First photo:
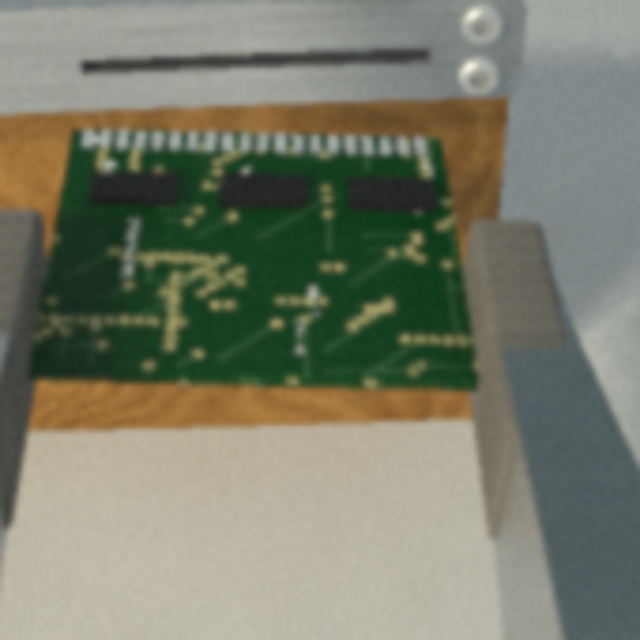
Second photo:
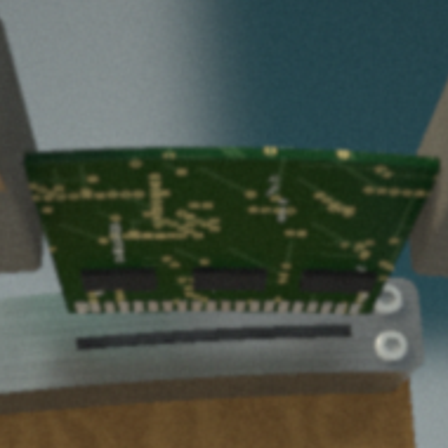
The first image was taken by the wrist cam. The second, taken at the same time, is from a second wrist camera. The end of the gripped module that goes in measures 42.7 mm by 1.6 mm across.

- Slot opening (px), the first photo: (256, 60)
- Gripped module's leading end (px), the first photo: (257, 137)
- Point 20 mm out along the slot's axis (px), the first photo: (257, 164)
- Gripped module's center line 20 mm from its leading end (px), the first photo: (255, 241)
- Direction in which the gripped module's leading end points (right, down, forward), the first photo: [0.01, -0.61, 0.79]
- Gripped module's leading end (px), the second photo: (220, 307)
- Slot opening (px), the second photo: (214, 334)
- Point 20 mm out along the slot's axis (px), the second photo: (222, 295)
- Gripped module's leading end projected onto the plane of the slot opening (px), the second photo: (215, 335)
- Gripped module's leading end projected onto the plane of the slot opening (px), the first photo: (256, 61)
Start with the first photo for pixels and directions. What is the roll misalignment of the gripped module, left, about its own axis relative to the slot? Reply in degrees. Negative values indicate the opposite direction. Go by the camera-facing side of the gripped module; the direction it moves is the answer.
-3
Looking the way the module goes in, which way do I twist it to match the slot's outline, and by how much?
Counterclockwise, 3°
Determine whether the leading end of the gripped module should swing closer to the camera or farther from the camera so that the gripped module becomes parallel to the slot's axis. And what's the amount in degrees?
6° closer
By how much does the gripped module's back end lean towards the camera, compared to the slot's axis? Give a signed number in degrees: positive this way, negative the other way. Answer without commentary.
6
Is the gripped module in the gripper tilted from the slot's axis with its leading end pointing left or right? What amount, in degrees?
1° right
